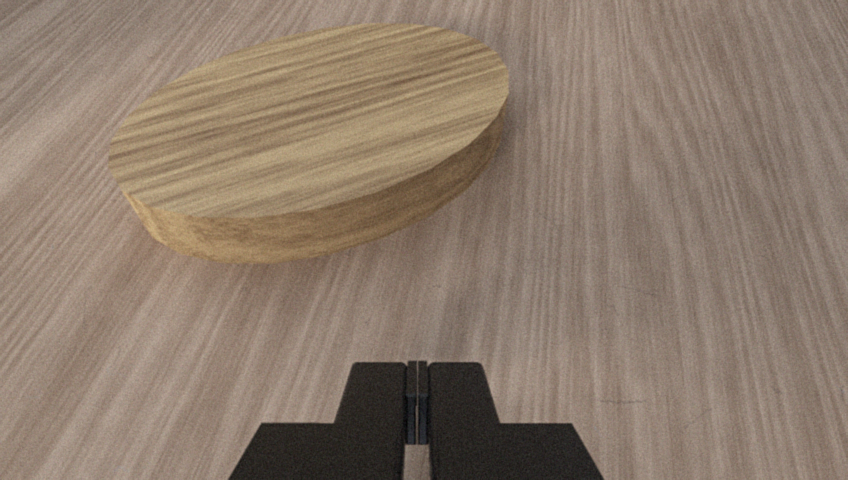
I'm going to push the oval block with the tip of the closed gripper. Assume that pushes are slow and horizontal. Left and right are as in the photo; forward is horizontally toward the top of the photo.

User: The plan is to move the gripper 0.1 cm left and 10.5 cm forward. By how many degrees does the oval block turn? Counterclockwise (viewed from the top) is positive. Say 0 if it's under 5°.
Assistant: 29
